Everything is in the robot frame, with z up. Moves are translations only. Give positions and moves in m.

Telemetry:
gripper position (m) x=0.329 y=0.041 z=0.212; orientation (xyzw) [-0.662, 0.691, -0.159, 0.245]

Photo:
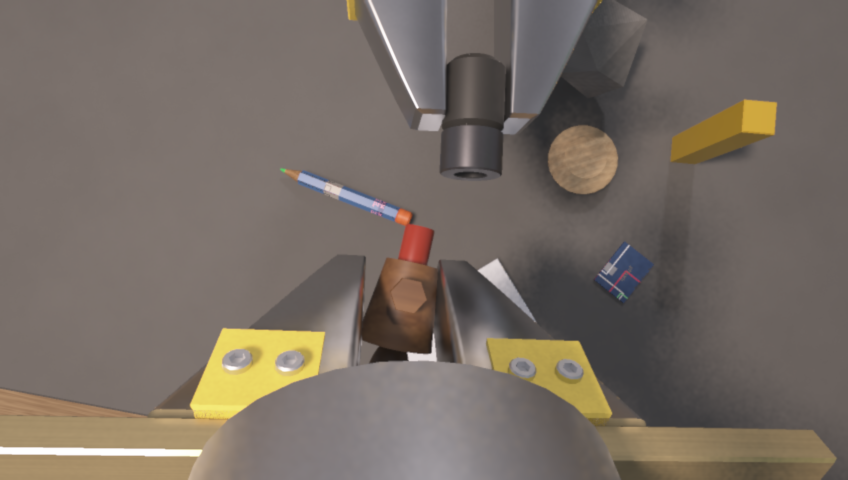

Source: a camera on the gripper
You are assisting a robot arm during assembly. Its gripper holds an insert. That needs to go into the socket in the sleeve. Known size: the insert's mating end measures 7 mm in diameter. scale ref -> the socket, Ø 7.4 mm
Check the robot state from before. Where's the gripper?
x=0.329 y=0.041 z=0.212

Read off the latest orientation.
[-0.662, 0.691, -0.159, 0.245]
